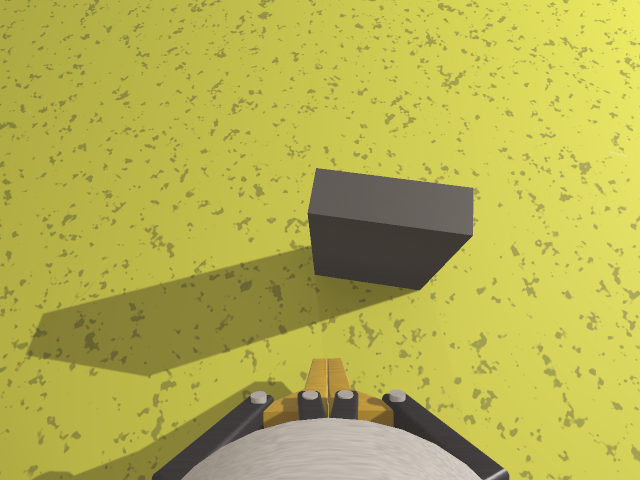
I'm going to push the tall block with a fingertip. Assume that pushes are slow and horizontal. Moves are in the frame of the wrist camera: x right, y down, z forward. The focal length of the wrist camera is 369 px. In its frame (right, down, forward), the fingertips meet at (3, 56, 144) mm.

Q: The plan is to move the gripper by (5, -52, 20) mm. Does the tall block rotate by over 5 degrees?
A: Yes.
